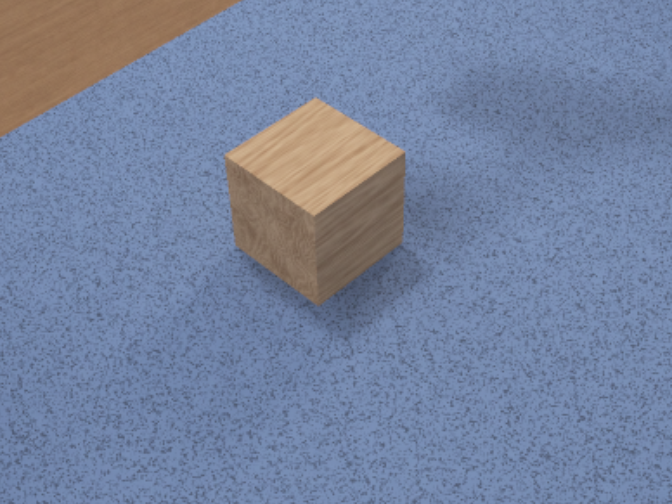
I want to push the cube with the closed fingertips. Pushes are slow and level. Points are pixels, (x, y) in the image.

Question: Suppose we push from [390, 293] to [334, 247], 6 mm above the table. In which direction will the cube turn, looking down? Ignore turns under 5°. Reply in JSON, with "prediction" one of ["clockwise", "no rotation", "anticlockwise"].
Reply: {"prediction": "no rotation"}
